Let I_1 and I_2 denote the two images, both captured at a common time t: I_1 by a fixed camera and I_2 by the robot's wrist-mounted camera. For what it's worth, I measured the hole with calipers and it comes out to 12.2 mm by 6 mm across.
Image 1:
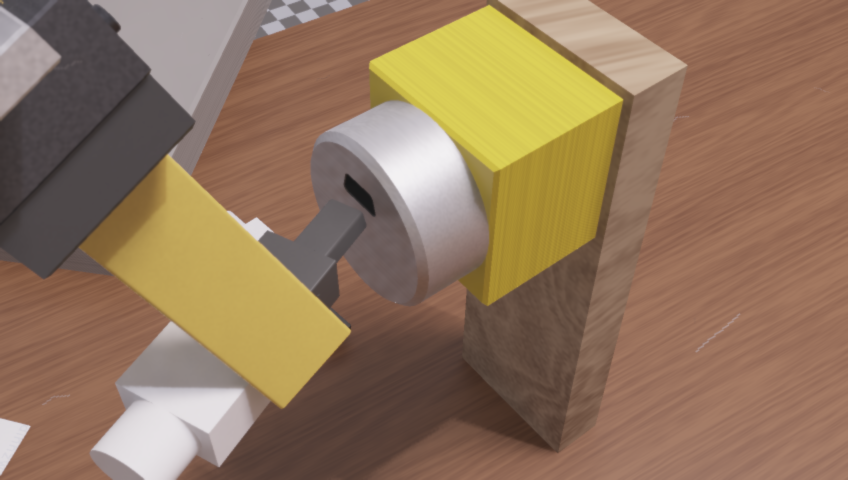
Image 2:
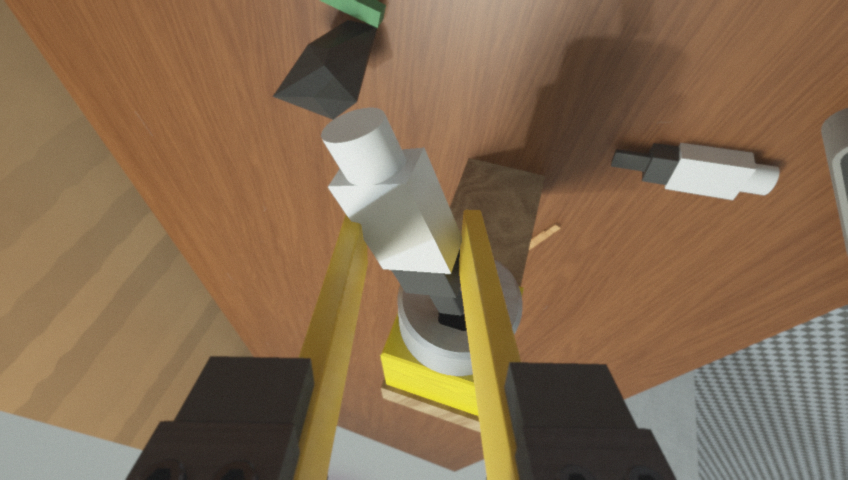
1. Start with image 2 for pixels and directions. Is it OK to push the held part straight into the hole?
Not yet. Tilt the held part's tail end 22 degrees to the right and 4 degrees nearer to the camera, pivoting on its tip. Shift the held part 1.4 mm to the right and 1.8 mm nearer to the camera. Then slide it straight in.
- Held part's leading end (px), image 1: (347, 211)
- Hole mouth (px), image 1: (359, 194)
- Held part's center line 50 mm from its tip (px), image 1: (214, 369)
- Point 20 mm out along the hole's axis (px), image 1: (286, 233)
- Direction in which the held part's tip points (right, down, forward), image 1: [0.49, -0.65, 0.58]
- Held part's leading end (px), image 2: (452, 308)
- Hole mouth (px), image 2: (454, 319)
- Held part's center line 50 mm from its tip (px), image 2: (398, 209)
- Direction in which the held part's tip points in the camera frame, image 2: [0.34, 0.65, 0.68]
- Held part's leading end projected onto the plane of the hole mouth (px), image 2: (451, 314)
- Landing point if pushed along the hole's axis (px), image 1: (363, 202)
